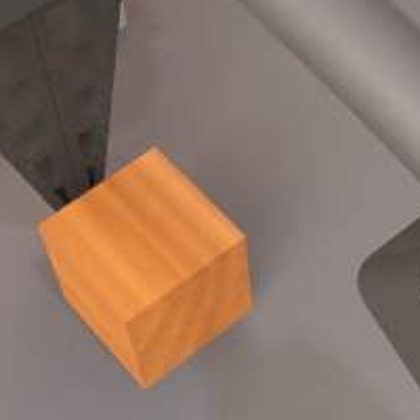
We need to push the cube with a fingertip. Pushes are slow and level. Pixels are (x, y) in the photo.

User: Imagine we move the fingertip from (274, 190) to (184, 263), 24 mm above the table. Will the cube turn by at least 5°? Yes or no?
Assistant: Yes
